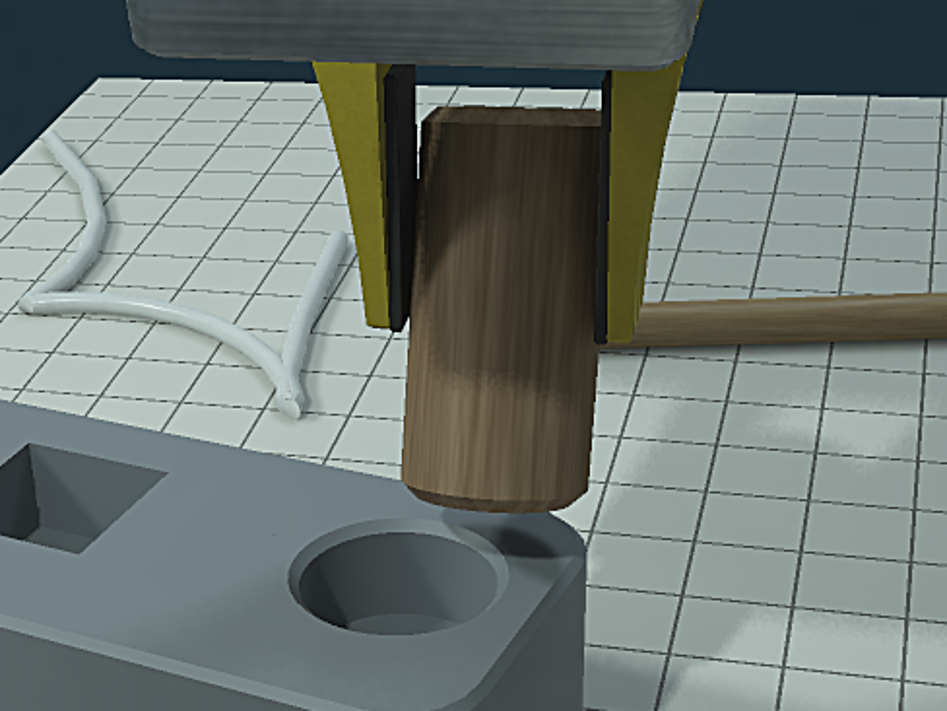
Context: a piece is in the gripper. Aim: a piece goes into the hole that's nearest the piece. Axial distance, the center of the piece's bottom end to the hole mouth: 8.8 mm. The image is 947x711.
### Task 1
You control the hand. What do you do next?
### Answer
Tilt the piece's rear end 4° left and 20° toward the camera, pivoting on its tip. Move the piece 12.2 mm left and 4.0 mm toward the camera. Then slide it straight in.
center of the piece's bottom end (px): (492, 498)
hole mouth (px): (397, 574)
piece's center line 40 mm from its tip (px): (514, 181)
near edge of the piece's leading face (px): (496, 512)
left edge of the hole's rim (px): (298, 575)
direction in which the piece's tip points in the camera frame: [-0.02, 0.98, 0.22]
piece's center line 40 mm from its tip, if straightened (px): (493, 206)
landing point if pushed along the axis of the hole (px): (492, 556)
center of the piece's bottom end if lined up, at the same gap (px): (395, 516)
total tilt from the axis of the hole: 20°
